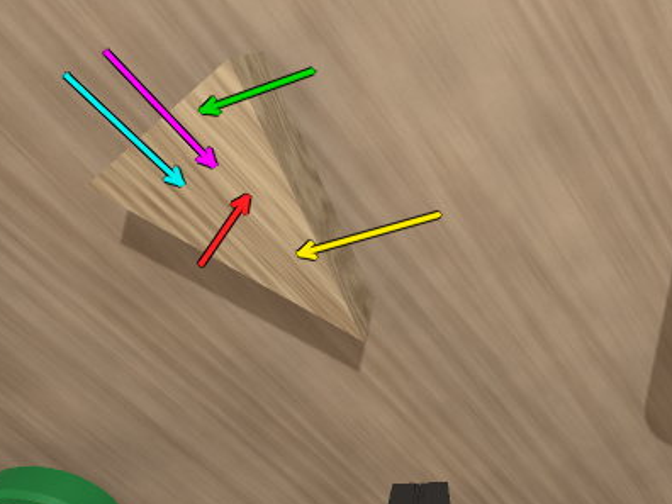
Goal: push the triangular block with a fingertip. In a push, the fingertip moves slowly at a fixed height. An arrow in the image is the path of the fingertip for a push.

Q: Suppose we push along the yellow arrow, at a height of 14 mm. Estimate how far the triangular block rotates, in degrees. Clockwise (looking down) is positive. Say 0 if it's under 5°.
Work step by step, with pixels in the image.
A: The push goes from (438, 214) to (299, 253).
In the image, it goes mostly left.
The center of mass is at (249, 191). Projected to the push's height, it's at (253, 188).
The push's line passes below the center of mass.
Pushing left, below the center of mass, turns it clockwise.
Answer: 30
